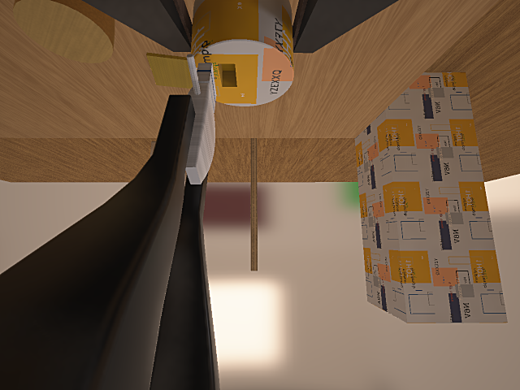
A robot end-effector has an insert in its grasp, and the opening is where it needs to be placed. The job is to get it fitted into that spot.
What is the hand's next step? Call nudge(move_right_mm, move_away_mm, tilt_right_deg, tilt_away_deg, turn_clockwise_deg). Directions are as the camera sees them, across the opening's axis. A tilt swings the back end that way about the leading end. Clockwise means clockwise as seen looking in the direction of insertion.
nudge(6.1, 4.3, 3, 24, 0)
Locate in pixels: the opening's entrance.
(228, 76)
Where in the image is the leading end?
(208, 78)
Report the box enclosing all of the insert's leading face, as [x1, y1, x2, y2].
[199, 63, 216, 93]
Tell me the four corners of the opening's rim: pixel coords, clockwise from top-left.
(217, 63), (235, 63), (237, 86), (222, 86)
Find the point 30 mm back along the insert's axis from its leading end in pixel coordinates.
(196, 153)
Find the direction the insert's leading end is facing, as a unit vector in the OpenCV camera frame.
[-0.02, -0.83, 0.55]
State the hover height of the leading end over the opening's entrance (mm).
4.7 mm
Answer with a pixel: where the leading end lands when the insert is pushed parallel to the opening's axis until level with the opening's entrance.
(208, 64)
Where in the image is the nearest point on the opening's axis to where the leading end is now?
(227, 89)
